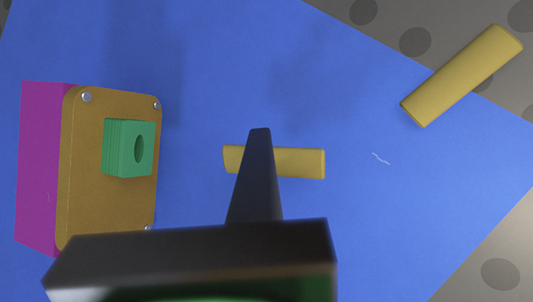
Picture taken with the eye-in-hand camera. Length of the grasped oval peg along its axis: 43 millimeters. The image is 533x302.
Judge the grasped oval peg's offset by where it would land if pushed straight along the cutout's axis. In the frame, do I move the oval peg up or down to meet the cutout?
down
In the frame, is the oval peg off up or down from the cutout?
up
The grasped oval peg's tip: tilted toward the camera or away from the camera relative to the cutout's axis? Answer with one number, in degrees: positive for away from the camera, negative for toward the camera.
-10
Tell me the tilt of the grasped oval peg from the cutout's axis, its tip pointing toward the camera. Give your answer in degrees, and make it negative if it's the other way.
+10
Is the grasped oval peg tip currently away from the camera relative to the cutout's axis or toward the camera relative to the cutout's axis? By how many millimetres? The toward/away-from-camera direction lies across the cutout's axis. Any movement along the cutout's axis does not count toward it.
toward, 0.4 mm
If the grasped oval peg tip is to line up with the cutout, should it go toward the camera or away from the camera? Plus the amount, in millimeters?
away, 0.4 mm
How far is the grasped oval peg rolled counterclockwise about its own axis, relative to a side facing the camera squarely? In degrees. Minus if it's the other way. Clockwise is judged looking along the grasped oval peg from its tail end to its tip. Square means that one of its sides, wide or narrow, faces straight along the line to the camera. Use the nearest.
+31
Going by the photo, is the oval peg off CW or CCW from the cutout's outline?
It's off 26° CCW.
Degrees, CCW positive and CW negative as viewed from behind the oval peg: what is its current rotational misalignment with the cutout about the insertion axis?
26°
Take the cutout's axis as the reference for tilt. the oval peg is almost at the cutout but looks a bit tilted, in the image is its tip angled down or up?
its tip is angled down.
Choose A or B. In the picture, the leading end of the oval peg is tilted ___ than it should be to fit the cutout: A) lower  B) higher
A
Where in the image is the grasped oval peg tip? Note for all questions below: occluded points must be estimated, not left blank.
(224, 158)
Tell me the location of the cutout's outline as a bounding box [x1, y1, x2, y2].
[134, 134, 144, 162]
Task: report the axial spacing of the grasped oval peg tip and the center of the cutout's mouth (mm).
51.7 mm
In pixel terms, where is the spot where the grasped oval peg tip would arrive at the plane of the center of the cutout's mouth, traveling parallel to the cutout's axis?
(139, 144)
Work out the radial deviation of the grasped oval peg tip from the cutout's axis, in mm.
2.1 mm
